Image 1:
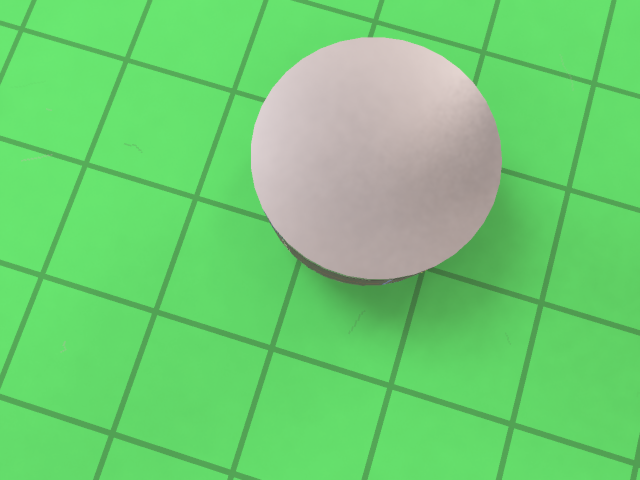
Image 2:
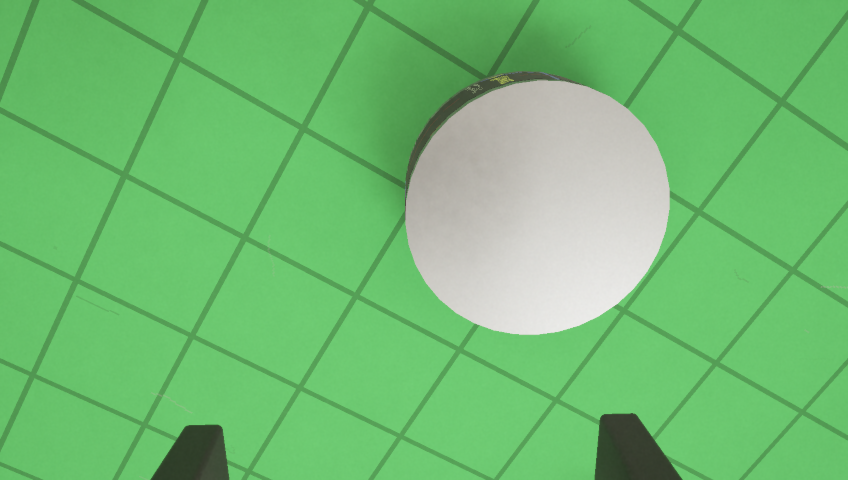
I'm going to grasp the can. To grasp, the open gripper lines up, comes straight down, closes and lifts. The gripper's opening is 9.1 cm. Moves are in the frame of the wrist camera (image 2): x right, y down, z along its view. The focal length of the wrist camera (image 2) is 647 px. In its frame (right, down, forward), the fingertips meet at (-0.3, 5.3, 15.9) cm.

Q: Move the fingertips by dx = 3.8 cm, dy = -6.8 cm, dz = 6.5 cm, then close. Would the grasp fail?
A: No

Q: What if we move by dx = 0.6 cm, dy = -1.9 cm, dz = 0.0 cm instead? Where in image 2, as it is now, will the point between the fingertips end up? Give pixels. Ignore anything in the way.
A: (439, 377)

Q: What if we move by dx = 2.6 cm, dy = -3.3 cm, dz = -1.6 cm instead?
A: (528, 333)
